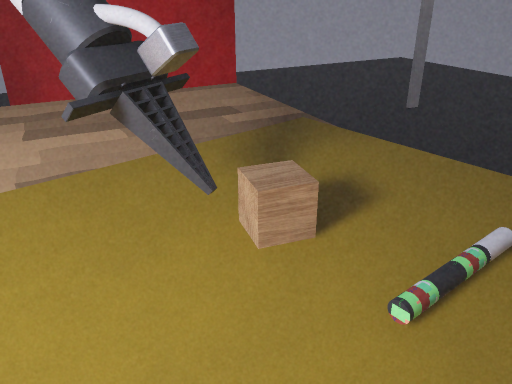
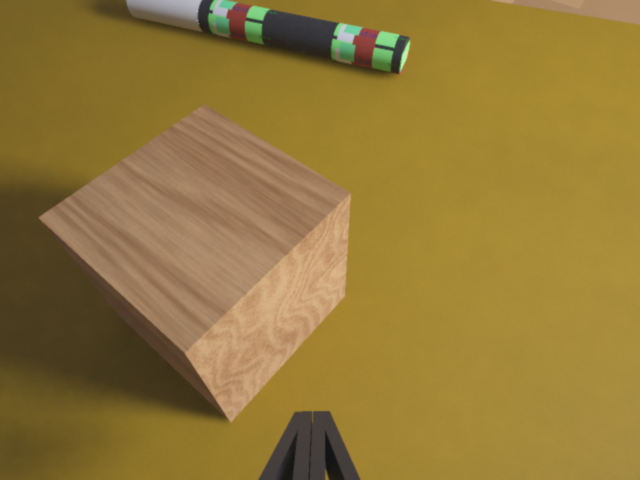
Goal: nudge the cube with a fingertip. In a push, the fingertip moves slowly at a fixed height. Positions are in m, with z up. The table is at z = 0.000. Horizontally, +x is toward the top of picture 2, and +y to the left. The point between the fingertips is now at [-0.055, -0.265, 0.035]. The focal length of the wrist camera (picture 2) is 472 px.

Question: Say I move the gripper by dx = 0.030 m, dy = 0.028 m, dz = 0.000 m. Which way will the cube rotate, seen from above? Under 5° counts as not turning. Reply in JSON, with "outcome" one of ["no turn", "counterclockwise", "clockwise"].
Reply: {"outcome": "clockwise"}

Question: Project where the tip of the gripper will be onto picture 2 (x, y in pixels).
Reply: [197, 293]

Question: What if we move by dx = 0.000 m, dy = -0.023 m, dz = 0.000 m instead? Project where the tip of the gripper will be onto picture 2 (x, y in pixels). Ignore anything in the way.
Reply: [428, 426]

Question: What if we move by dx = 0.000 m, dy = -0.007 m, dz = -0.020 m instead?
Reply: [347, 448]

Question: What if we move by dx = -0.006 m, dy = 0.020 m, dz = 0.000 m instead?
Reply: [207, 462]

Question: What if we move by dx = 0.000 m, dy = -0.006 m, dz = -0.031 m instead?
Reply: [341, 457]

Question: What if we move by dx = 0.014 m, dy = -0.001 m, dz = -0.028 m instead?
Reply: [321, 396]
